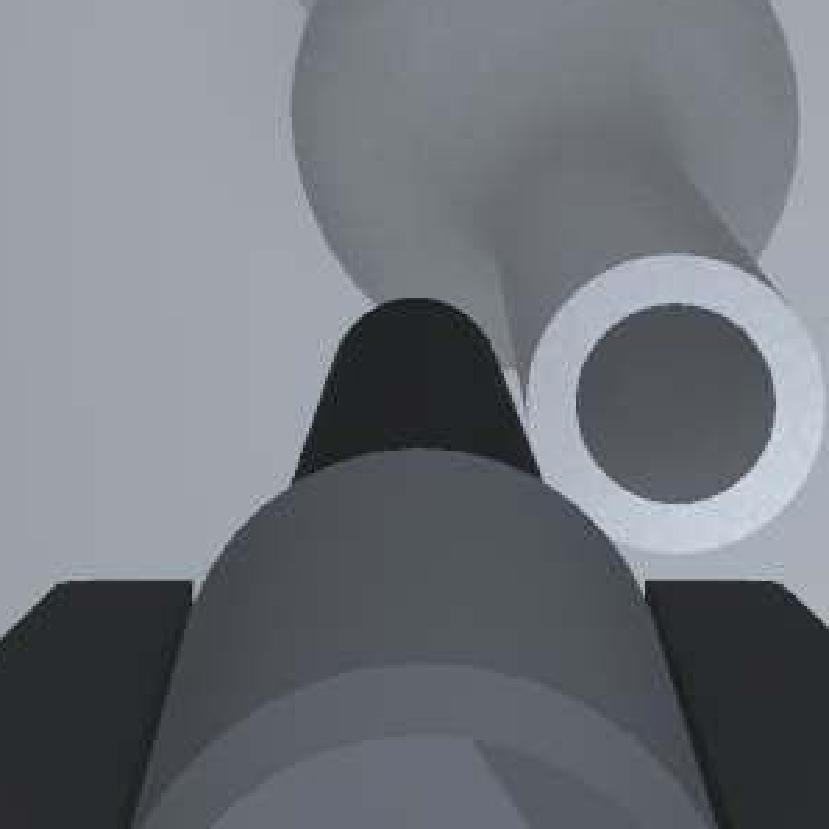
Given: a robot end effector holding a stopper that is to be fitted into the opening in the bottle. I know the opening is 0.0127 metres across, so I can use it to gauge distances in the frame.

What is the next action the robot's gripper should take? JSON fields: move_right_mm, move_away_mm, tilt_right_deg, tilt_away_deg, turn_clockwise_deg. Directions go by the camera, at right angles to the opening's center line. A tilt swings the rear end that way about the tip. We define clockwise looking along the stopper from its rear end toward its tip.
{"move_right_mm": 14.5, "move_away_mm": 10.1, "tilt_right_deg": 0, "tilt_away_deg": 0, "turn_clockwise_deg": 0}
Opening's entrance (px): [675, 403]
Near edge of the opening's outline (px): [651, 306]
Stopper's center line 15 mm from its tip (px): [418, 583]
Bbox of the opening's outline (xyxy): [576, 304, 775, 503]
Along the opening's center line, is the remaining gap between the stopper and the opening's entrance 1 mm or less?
No
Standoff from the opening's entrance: 9.3 mm
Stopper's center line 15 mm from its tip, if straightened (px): [416, 582]
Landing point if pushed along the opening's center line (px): [414, 303]
